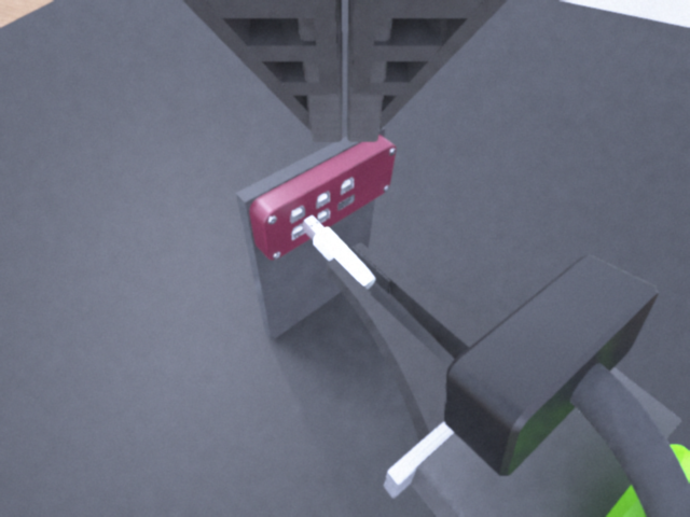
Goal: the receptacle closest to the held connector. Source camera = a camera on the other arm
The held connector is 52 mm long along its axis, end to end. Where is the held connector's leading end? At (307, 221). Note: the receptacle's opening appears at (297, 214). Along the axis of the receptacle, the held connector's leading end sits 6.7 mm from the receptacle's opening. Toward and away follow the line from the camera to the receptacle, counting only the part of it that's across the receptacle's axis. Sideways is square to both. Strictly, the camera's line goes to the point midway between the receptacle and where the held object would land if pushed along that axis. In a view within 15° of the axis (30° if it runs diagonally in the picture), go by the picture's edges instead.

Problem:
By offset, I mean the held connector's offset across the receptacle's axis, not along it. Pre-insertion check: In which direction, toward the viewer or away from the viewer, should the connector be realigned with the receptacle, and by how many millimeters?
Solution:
Toward the viewer, 2.6 mm
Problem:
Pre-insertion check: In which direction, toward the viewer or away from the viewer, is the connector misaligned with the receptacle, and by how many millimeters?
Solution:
Away from the viewer, 2.6 mm
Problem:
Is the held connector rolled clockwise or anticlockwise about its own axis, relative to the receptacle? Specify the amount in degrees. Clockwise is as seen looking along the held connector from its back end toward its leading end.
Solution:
Can't tell exactly from this view: somewhere between 18° clockwise and 14° anticlockwise. A closer look or another angle would help.
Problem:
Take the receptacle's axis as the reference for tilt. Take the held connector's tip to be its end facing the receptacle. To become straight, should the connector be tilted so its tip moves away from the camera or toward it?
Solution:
It should be tilted so its tip moves away from the camera.
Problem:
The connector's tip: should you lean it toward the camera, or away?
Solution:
away
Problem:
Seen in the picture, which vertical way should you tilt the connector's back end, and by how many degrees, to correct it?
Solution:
Up, 4°
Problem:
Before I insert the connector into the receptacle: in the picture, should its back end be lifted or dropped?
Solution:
Lifted
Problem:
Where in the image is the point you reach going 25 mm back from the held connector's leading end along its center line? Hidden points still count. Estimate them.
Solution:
(335, 251)
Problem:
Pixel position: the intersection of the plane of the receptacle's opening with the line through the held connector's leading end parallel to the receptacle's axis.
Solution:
(300, 214)
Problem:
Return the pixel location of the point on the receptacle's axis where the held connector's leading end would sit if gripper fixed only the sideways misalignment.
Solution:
(305, 220)
